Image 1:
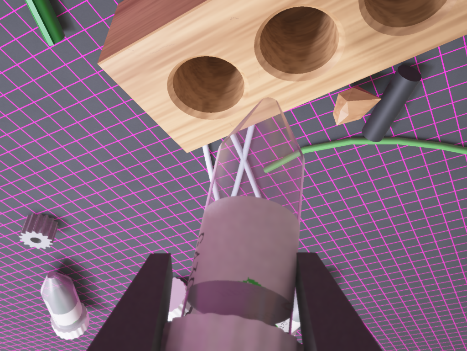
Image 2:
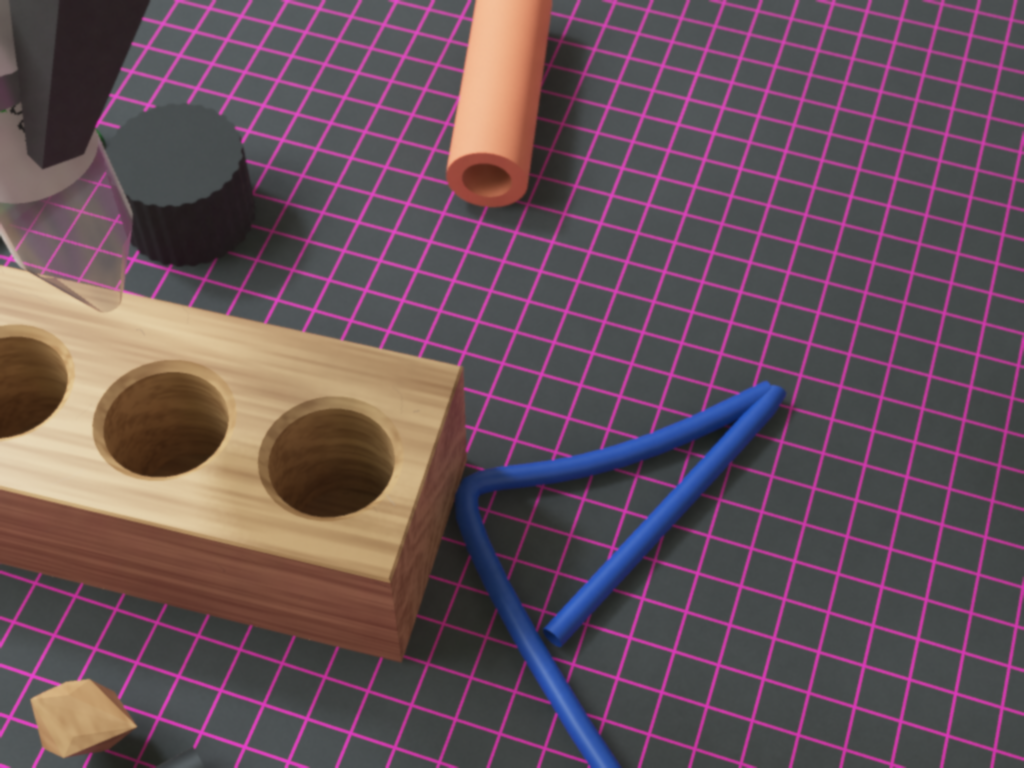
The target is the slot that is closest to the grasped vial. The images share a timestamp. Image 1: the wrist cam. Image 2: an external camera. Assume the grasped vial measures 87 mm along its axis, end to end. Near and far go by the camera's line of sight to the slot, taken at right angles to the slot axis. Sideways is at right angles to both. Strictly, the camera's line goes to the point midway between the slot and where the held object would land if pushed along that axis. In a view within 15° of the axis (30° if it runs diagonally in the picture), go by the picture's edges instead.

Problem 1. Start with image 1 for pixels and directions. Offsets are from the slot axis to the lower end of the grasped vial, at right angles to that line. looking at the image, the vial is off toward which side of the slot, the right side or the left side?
the left side
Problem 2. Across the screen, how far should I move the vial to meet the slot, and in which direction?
11.0 mm to the right
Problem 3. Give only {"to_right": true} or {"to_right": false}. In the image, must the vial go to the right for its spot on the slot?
{"to_right": true}
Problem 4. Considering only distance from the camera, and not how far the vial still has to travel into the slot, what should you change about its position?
Move it farther from the camera
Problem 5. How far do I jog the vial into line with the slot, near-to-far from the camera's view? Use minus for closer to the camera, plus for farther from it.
+2.2 mm
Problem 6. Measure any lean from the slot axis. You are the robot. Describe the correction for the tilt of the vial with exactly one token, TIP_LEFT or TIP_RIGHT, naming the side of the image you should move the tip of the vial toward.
TIP_LEFT
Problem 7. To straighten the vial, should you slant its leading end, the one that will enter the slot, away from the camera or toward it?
away
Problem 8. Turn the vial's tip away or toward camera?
away
